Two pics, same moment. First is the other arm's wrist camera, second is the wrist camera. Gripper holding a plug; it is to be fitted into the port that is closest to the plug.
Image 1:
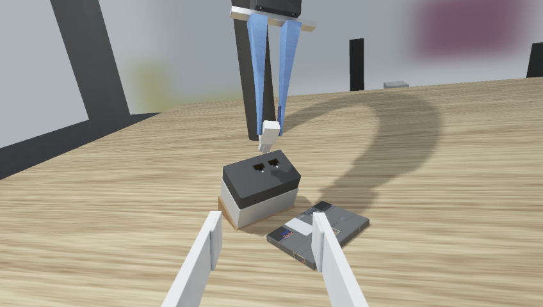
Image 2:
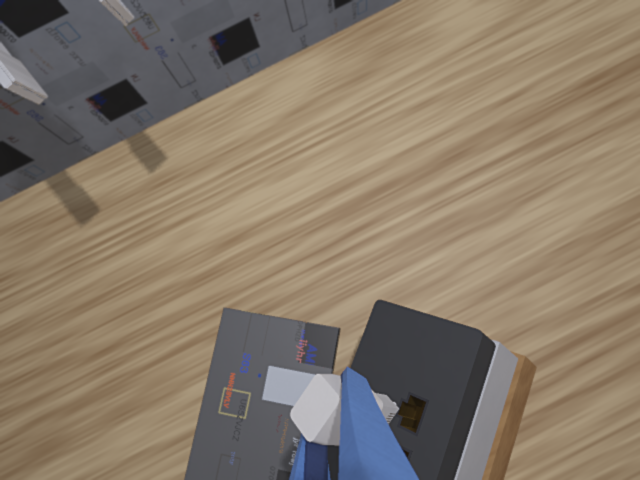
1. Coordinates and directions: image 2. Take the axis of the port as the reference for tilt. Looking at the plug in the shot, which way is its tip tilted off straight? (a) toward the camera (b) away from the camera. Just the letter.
a
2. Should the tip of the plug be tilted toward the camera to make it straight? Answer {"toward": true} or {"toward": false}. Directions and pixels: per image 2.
{"toward": false}
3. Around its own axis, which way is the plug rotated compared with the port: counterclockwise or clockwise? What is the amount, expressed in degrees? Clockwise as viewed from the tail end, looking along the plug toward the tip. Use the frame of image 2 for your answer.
19° clockwise
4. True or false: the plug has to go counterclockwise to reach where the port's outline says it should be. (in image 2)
True.
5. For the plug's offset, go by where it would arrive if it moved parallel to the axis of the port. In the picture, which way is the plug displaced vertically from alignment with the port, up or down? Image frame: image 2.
Down
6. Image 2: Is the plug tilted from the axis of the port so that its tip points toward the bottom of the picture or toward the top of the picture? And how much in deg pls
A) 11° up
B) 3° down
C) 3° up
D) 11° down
C
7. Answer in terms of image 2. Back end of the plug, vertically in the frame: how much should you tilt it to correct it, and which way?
3°, up
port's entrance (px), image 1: (259,166)
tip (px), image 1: (263,149)
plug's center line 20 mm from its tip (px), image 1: (268,136)
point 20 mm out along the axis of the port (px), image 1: (261,154)
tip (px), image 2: (383,415)
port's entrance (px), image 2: (413,413)
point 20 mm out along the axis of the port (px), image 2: (390,407)
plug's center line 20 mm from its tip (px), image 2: (348,411)
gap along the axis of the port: 25 mm
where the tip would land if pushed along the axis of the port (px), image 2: (412,422)
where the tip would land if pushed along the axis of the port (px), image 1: (261,165)
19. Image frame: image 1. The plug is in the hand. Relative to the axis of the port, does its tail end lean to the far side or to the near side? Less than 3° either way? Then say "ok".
ok
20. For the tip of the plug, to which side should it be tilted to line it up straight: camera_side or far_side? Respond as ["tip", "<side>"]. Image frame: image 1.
["tip", "camera_side"]
